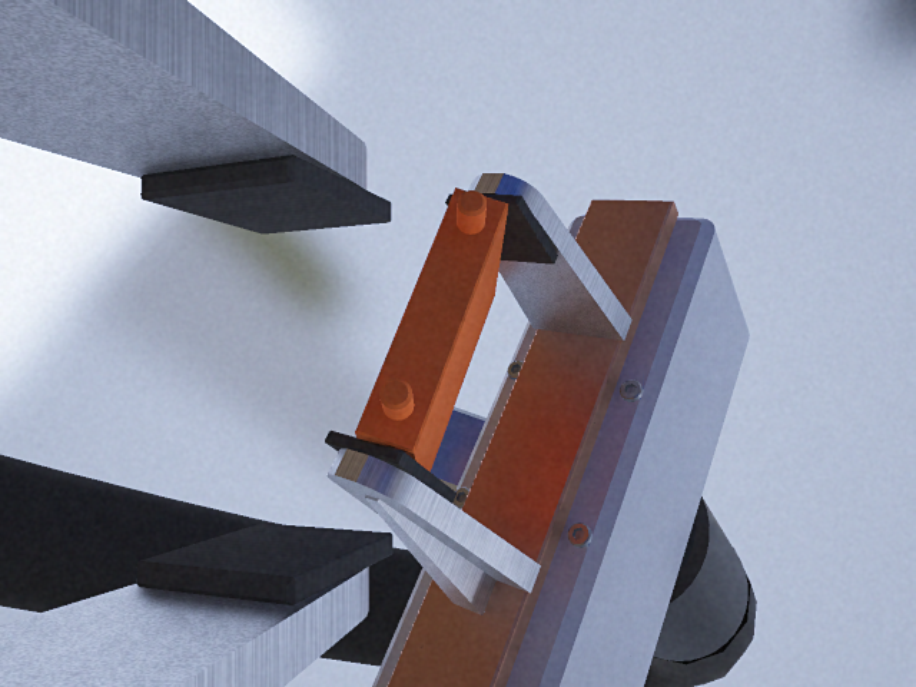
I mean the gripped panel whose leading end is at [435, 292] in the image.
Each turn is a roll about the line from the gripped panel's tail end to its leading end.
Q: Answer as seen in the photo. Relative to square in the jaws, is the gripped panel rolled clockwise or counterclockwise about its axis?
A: counterclockwise
